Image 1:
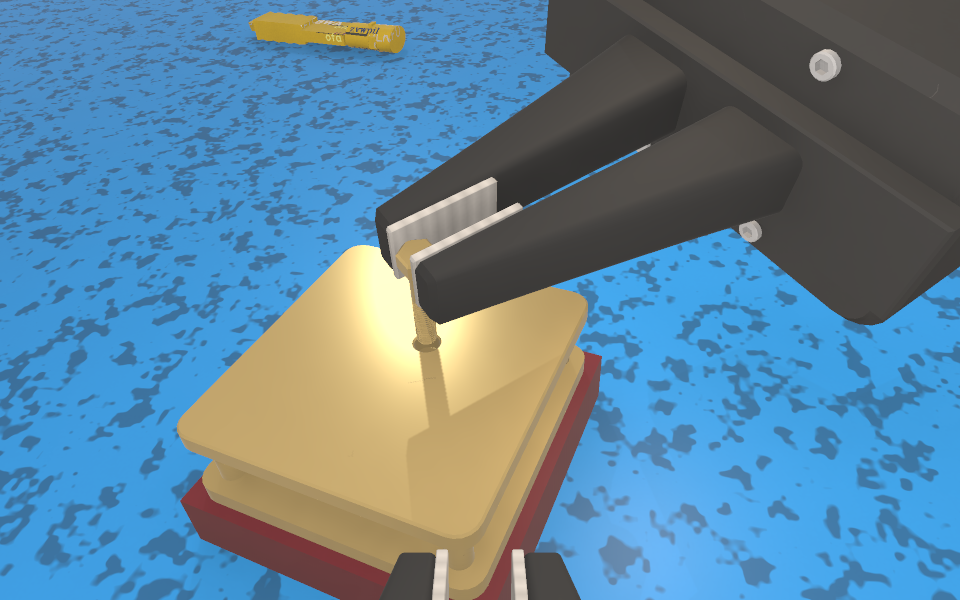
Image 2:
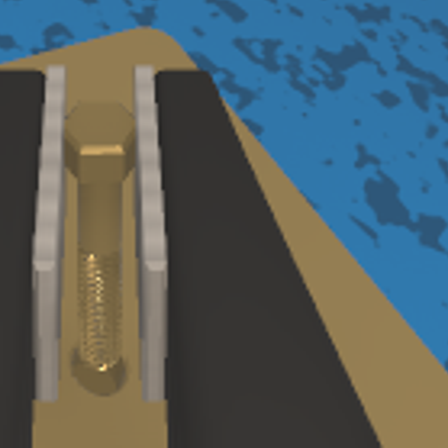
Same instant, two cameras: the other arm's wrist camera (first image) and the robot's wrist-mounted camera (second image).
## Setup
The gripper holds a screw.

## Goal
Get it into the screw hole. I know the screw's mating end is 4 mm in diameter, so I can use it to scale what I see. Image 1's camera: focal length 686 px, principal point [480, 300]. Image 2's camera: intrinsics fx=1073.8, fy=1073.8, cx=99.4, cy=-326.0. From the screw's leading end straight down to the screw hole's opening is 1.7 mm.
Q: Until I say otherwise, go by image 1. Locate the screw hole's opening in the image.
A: [426, 342]
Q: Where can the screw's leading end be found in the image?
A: [426, 336]
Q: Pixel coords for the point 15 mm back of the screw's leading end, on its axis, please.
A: [421, 289]
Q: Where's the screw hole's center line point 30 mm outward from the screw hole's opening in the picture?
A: [409, 210]
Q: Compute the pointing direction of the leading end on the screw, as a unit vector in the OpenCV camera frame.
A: [0.00, 0.60, 0.80]
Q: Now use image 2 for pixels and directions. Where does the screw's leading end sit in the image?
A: [99, 351]
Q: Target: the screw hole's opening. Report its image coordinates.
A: [99, 364]
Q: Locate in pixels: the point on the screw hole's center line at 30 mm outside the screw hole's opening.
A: [182, 121]
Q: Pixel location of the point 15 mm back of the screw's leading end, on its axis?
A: [99, 218]
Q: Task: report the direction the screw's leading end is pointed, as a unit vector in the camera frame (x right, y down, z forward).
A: [0.00, 0.96, 0.30]
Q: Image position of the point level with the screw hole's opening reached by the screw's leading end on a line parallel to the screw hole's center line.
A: [95, 363]
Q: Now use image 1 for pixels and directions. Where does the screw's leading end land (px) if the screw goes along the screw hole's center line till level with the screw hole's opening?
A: [427, 343]
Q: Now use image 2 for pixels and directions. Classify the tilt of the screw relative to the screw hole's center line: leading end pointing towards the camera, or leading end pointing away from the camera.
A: Towards
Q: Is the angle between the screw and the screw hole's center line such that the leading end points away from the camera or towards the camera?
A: Towards
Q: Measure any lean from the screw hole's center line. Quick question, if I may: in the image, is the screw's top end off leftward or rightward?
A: It is off 14° leftward.
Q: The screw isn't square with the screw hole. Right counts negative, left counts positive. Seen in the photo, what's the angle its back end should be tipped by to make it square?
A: -14°
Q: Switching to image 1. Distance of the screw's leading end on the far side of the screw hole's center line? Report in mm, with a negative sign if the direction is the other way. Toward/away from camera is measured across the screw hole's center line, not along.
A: 0
